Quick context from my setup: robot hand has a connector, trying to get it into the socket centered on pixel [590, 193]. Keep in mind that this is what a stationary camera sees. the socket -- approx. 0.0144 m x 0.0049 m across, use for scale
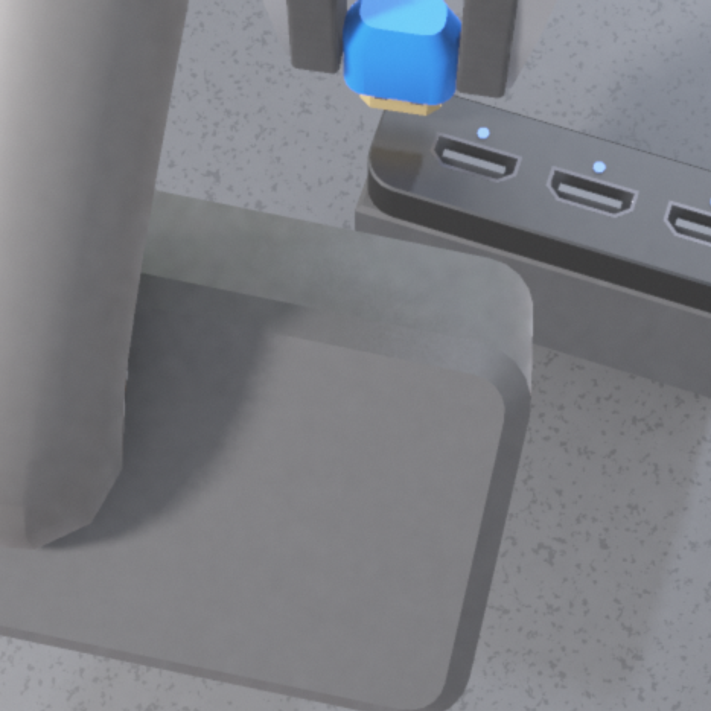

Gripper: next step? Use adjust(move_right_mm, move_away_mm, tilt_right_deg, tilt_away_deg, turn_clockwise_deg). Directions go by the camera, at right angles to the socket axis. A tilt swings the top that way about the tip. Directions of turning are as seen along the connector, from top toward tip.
adjust(34.9, -9.3, 0, 0, 9)

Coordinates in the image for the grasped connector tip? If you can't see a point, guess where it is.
[400, 100]

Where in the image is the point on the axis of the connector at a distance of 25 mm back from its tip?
[403, 24]

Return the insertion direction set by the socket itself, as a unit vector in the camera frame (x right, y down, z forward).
[0.00, 0.32, 0.95]

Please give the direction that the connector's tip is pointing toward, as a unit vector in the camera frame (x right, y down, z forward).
[0.00, 0.32, 0.95]

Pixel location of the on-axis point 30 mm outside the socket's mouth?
[613, 110]

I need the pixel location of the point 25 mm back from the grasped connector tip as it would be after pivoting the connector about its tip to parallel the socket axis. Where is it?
[403, 24]

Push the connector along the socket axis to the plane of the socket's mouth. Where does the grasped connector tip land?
[399, 118]

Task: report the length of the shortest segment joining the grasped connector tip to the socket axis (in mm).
36.1 mm
